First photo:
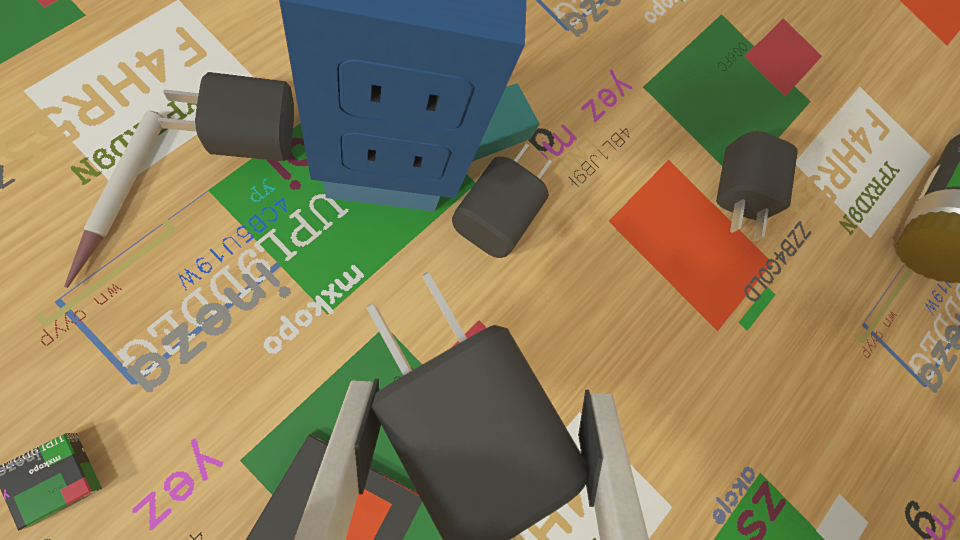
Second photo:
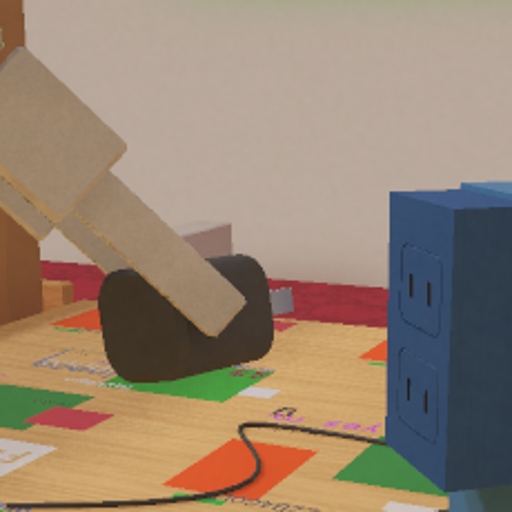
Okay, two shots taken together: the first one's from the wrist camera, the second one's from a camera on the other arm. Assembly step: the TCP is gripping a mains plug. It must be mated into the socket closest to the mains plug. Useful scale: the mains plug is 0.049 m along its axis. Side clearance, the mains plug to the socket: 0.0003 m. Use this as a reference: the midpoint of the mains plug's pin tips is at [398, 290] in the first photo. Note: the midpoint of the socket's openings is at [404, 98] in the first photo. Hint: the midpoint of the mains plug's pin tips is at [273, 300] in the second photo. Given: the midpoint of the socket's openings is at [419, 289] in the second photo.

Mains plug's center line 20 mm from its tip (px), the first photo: [447, 376]
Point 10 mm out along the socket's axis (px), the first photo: [400, 138]
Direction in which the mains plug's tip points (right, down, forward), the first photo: [-0.50, -0.85, 0.15]
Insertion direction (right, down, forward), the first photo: [0.05, -0.96, 0.26]
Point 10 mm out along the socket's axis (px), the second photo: [387, 292]
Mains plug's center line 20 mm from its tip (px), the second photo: [222, 310]
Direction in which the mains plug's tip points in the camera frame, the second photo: [0.63, -0.17, 0.76]
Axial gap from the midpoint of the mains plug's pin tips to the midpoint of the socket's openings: 0.0442 m
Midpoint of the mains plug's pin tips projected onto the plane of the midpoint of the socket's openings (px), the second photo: [423, 291]
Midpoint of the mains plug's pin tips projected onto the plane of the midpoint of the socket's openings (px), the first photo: [416, 99]

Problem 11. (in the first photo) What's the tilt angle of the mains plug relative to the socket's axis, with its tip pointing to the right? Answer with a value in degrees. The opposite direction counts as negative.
-33

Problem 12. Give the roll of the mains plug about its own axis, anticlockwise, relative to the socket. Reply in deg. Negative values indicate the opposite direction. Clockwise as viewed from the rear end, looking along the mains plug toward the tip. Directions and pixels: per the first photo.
12

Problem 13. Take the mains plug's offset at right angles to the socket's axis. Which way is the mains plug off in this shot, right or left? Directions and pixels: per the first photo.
It's off to the right.

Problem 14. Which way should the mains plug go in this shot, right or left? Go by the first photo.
It should go left.
